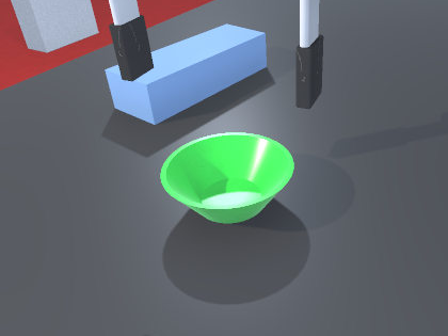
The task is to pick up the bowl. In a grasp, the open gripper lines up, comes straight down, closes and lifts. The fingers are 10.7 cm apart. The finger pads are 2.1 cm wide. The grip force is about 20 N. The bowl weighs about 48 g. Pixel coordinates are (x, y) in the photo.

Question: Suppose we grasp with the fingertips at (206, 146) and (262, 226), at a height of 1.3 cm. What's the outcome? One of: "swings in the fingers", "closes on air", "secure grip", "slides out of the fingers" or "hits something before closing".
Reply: secure grip
